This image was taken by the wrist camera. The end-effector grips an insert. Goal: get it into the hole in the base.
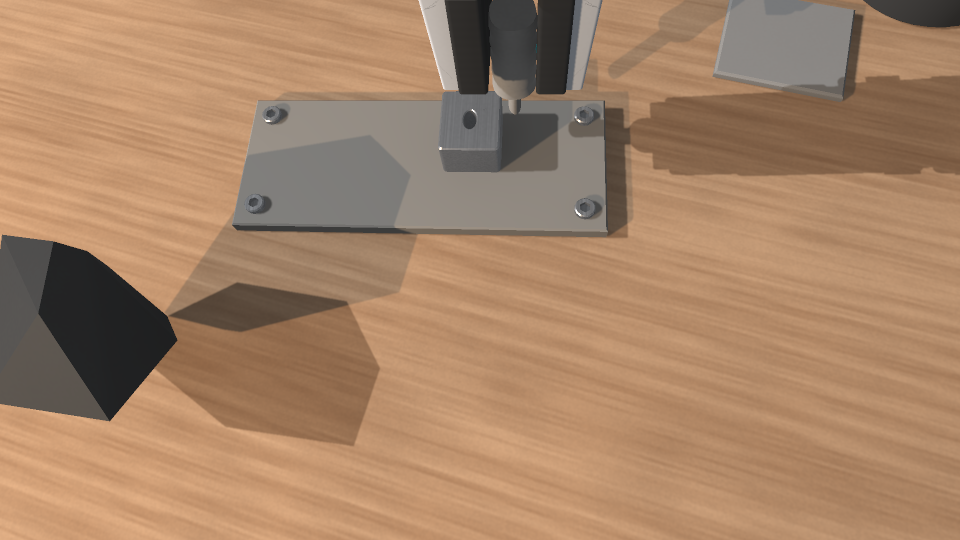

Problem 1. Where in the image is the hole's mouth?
[470, 119]

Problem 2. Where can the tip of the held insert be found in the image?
[514, 106]

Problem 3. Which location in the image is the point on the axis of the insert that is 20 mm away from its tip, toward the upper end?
[513, 49]

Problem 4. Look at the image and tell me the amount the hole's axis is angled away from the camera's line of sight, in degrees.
34

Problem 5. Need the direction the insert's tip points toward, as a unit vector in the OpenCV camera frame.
[0.07, 0.35, 0.93]

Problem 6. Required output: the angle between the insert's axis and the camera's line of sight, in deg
35

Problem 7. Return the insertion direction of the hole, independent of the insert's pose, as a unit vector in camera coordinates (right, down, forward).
[0.07, 0.35, 0.93]

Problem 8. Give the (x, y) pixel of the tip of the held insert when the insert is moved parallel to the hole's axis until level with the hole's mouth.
[514, 106]

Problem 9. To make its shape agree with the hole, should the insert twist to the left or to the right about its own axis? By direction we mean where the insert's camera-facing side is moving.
left

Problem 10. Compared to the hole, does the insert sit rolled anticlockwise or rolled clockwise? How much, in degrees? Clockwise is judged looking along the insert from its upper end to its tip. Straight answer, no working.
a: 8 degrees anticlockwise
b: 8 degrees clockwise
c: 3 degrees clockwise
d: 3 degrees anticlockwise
a

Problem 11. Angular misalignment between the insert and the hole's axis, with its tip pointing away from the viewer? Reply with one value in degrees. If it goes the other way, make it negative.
0

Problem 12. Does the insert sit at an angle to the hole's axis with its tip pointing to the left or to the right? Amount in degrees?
0 degrees

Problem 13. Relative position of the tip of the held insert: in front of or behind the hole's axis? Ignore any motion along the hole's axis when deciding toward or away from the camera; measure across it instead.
behind
